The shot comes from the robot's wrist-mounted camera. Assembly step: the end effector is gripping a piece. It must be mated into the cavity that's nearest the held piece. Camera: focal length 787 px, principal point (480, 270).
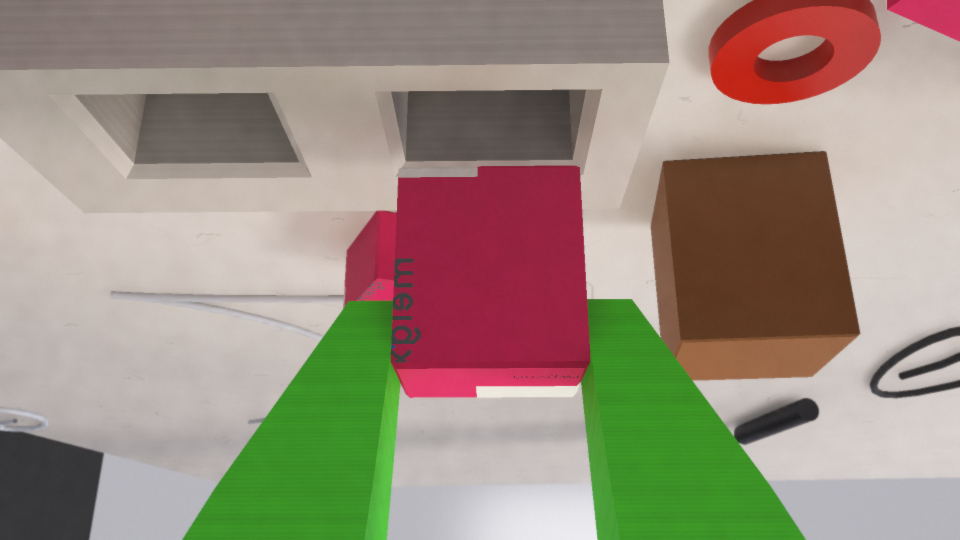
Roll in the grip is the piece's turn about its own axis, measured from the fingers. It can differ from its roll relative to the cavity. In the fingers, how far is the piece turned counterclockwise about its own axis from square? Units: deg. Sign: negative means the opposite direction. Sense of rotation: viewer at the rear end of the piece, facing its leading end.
0.0
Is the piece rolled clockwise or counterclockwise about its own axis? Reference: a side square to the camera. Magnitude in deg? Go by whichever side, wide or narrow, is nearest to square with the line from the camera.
0.0 degrees
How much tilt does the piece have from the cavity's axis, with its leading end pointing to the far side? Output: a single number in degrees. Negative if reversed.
0.0
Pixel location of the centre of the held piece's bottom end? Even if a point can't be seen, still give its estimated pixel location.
(489, 193)
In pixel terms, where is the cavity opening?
(488, 137)
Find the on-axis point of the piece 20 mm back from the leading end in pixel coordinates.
(490, 312)
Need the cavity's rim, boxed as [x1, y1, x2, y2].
[389, 96, 587, 171]
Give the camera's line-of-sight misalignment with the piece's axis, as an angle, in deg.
63.0
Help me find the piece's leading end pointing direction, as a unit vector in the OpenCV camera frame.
[0.00, -0.93, 0.37]
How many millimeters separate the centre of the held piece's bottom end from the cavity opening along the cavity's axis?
10.5 mm
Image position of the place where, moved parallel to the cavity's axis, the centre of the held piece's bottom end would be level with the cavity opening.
(488, 137)
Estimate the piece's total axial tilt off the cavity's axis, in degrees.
0.0
